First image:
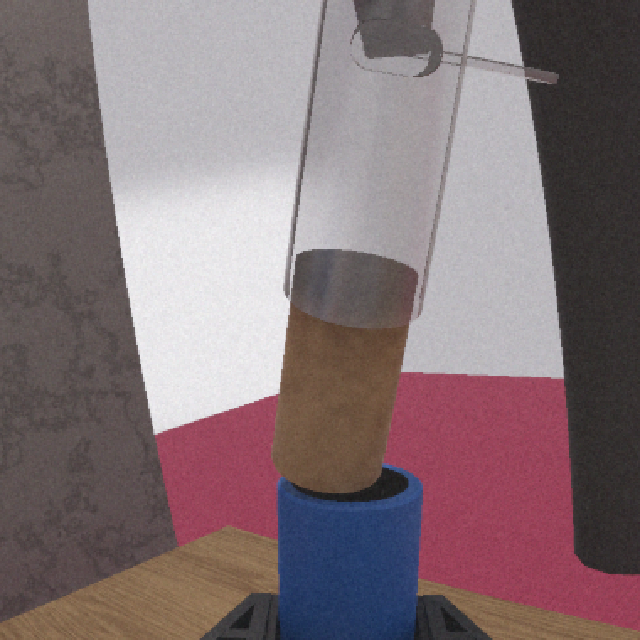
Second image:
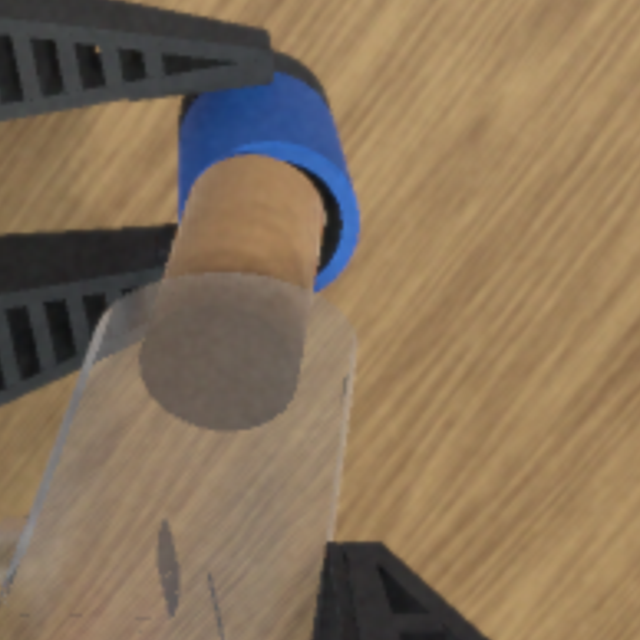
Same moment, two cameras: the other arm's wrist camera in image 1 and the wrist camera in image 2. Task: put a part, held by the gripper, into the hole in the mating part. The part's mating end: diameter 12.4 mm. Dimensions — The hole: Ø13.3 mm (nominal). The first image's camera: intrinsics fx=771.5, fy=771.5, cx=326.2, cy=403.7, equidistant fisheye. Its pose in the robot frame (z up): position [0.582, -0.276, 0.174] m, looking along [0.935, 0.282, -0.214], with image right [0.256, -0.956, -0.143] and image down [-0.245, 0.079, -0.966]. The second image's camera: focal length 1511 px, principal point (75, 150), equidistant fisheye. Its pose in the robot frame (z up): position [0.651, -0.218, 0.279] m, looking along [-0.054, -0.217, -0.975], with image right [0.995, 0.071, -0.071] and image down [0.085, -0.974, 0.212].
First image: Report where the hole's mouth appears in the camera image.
(350, 481)
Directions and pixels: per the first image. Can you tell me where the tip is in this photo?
(326, 465)
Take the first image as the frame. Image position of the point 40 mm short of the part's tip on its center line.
(383, 96)
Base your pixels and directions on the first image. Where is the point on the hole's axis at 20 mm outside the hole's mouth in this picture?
(353, 304)
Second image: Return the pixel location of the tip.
(255, 211)
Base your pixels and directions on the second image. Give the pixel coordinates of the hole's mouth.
(269, 227)
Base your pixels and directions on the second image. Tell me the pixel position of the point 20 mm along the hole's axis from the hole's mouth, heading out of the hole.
(283, 330)
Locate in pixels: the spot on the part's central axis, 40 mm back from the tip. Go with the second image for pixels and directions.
(180, 522)
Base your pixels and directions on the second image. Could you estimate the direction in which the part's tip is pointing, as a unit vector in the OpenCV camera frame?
[0.22, -0.50, 0.84]
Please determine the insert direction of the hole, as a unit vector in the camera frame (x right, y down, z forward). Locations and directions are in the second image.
[0.06, -0.36, 0.93]
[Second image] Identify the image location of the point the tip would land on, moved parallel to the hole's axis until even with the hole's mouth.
(254, 202)
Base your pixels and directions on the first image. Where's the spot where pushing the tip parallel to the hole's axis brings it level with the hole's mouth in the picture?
(325, 483)
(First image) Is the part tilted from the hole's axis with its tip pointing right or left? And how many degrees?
Left, 8 degrees
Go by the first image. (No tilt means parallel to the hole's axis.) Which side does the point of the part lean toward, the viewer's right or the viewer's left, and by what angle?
The viewer's left, 8°
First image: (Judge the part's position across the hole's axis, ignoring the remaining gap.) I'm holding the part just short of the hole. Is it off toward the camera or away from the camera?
It's off toward the camera.
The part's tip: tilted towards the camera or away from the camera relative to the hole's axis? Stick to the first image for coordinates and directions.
Away
